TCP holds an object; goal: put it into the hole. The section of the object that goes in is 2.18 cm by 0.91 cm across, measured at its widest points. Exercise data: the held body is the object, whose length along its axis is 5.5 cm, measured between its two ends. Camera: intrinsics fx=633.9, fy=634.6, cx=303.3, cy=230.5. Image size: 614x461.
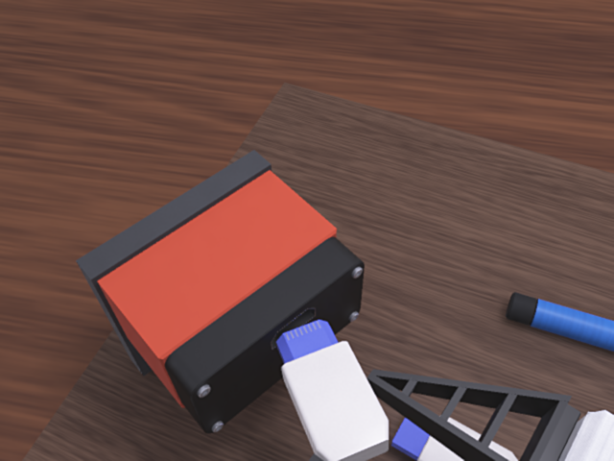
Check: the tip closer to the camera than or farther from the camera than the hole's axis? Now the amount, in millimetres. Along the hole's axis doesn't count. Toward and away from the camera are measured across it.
1.1 mm closer
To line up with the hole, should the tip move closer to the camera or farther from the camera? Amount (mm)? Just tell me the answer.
1.1 mm farther
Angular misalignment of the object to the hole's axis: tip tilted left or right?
right
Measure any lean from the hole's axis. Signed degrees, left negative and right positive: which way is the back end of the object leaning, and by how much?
-16°
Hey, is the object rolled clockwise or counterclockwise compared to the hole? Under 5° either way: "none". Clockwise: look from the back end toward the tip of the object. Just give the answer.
none
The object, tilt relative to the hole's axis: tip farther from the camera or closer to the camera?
farther
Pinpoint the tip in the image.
(302, 332)
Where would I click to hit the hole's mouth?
(293, 326)
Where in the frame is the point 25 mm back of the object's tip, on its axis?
(326, 384)
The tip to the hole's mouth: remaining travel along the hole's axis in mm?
4.9 mm
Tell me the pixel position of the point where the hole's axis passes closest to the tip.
(301, 334)
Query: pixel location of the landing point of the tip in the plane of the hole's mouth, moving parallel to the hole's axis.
(294, 324)
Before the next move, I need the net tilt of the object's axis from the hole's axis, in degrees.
20
